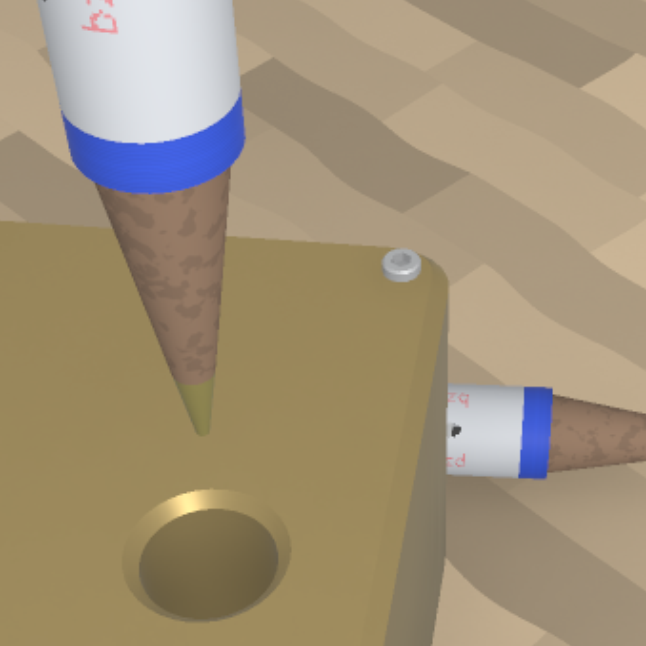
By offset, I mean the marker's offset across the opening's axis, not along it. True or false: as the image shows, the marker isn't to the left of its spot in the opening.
True

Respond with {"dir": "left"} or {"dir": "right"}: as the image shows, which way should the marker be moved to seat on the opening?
{"dir": "left"}

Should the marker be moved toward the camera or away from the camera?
toward the camera

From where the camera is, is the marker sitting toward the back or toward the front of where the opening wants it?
back

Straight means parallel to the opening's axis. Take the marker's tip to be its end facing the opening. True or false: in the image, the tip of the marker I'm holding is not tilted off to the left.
False

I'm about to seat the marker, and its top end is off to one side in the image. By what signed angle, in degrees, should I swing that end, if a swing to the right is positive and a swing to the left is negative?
-2°

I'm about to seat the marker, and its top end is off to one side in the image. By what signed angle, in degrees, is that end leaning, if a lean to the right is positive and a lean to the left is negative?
2°
